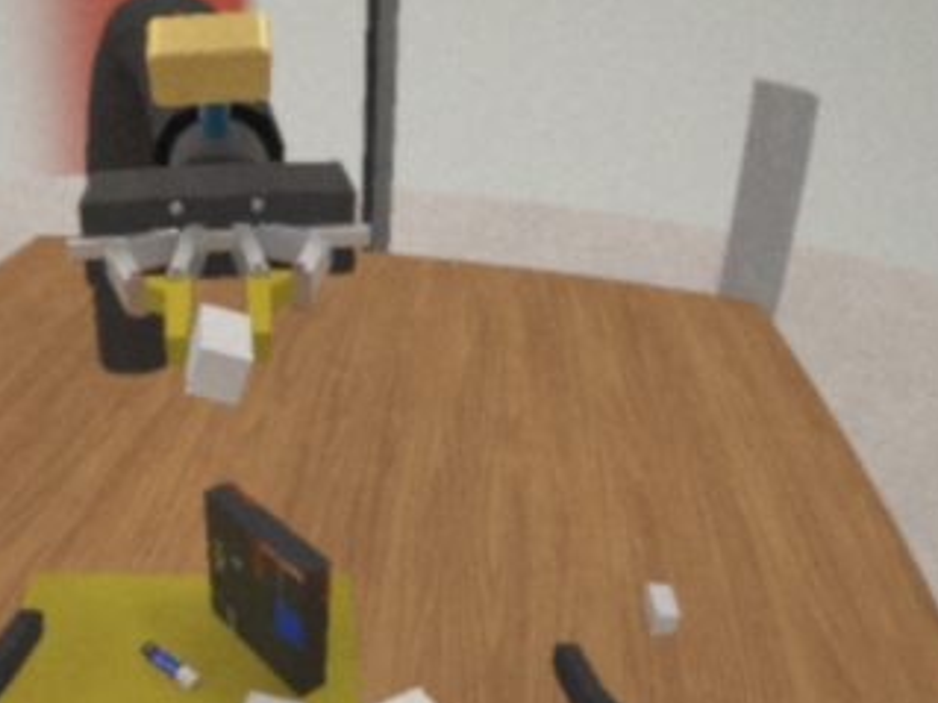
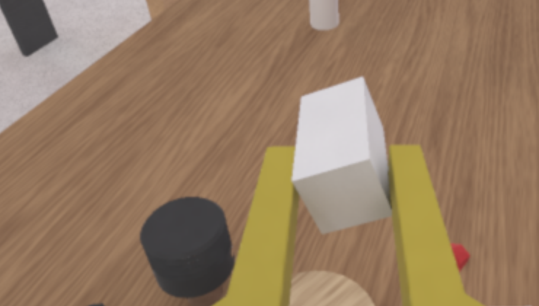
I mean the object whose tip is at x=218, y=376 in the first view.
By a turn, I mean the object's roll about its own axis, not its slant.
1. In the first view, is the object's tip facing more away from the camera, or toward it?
Toward

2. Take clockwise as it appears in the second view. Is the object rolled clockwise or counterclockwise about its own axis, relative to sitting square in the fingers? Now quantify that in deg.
20° counterclockwise

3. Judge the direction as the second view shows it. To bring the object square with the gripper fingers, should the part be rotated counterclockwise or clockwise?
Clockwise

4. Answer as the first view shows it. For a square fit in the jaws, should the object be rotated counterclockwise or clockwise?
Counterclockwise
